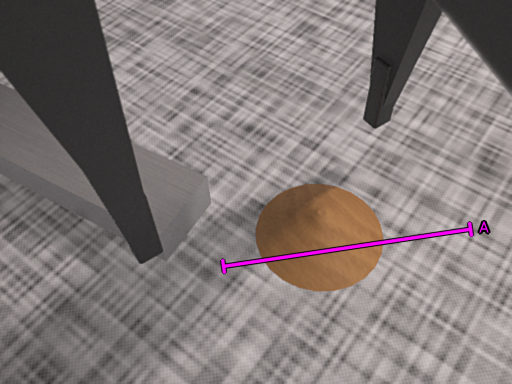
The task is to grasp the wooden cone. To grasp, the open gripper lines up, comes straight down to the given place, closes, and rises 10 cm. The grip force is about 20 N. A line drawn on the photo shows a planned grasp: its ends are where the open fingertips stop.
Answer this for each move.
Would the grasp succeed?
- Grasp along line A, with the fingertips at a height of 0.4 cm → No
